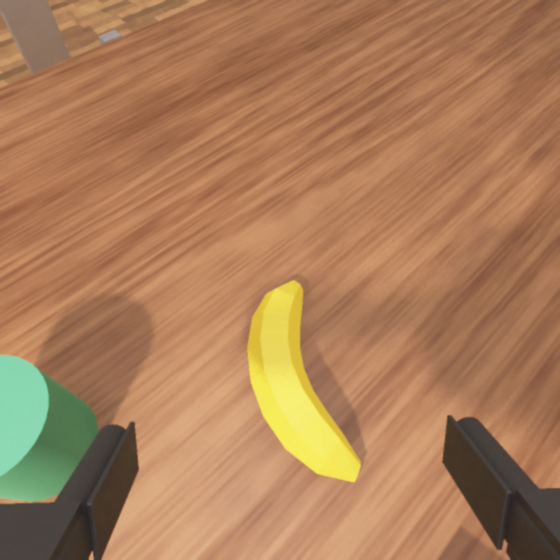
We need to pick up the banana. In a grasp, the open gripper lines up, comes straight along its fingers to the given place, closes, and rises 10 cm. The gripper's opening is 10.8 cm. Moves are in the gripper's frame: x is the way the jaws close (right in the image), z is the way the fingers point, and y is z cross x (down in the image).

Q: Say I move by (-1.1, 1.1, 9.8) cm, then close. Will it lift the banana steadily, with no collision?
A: Yes

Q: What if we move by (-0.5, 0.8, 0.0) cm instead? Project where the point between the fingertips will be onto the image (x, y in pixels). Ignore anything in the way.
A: (278, 462)

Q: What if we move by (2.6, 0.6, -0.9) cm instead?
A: (370, 472)

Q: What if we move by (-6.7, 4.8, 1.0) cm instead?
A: (121, 537)

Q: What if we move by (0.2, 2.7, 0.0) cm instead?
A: (298, 505)

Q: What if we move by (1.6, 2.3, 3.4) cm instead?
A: (323, 438)

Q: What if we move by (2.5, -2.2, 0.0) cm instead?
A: (367, 382)

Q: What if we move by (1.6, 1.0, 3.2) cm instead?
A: (325, 415)
